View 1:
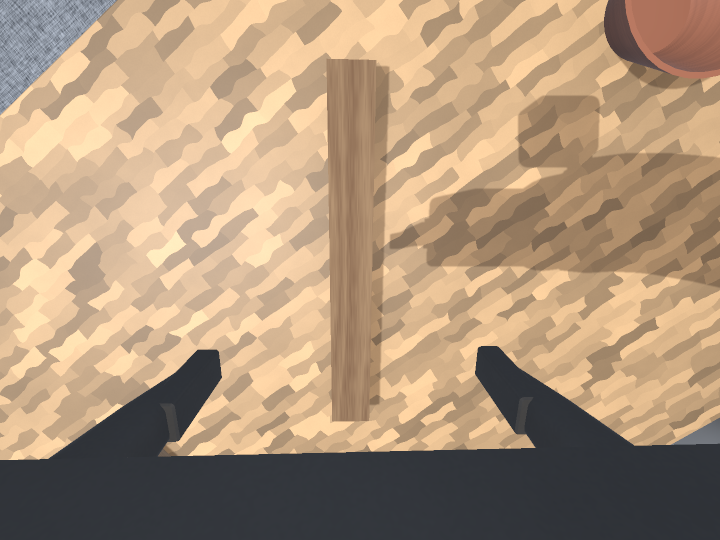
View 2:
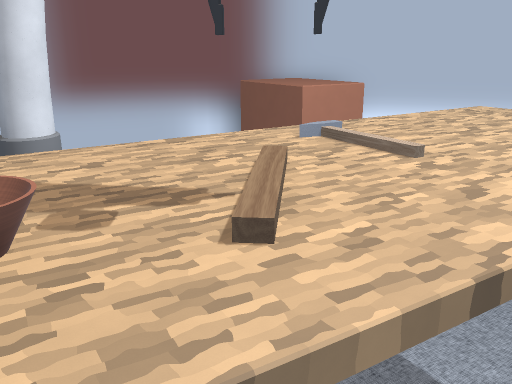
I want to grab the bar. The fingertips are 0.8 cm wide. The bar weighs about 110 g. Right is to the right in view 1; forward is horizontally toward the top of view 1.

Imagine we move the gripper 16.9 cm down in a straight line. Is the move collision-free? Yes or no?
No
